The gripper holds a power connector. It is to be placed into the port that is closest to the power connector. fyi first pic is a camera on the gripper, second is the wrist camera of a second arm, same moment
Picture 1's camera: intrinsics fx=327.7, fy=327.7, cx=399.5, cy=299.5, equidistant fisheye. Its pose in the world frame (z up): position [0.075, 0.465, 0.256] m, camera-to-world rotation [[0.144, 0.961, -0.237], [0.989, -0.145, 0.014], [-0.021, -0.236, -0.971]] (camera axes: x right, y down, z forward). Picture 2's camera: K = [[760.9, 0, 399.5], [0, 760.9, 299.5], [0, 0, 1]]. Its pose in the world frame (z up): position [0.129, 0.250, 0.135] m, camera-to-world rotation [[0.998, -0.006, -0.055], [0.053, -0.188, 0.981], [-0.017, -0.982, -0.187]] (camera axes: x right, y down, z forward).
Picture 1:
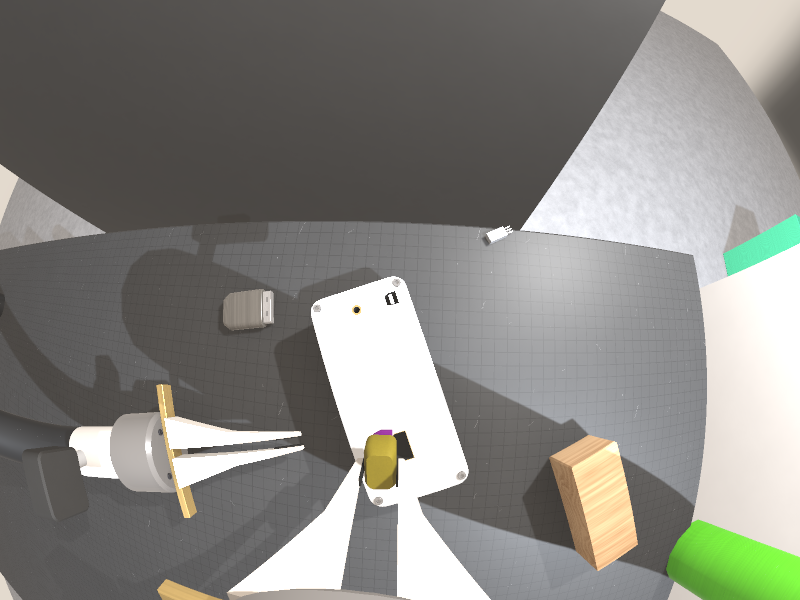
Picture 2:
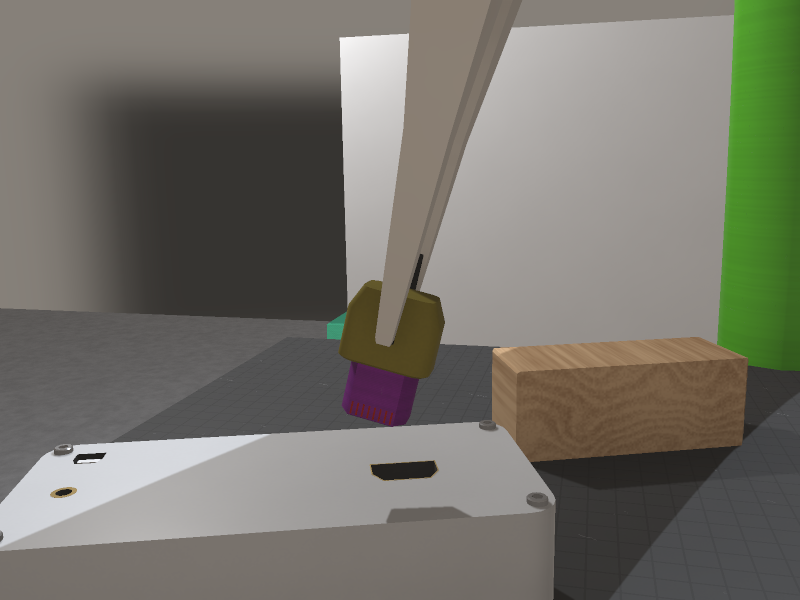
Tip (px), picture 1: (383, 443)
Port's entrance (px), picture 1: (400, 447)
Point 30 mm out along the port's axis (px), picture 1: (399, 458)
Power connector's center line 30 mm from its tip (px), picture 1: (380, 468)
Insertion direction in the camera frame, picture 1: [0.02, 0.24, 0.97]
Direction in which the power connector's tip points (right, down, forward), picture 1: [0.00, 0.00, 1.00]
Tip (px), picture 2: (374, 414)
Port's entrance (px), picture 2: (404, 470)
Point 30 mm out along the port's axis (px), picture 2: (403, 369)
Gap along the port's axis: 20.0 mm
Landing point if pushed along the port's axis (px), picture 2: (375, 483)
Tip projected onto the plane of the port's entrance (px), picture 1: (385, 437)
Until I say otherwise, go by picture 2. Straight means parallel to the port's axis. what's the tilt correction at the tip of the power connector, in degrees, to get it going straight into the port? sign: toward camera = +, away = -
+2°
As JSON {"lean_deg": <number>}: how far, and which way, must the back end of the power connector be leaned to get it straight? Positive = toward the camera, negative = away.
{"lean_deg": -2}
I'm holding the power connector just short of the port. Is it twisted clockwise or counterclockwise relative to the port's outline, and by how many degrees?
Clockwise, 18 degrees.
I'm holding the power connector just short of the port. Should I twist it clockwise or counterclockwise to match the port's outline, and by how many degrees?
Counterclockwise, 18 degrees.
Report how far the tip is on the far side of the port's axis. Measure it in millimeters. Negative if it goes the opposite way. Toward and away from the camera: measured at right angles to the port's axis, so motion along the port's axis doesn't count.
-8.2
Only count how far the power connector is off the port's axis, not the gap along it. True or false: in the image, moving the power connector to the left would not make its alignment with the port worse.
False
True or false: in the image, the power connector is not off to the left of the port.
False
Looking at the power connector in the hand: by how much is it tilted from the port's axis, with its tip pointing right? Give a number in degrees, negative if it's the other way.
-14
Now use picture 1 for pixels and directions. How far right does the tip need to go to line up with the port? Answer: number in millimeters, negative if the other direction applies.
+9.8
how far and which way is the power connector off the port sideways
9.8 mm left
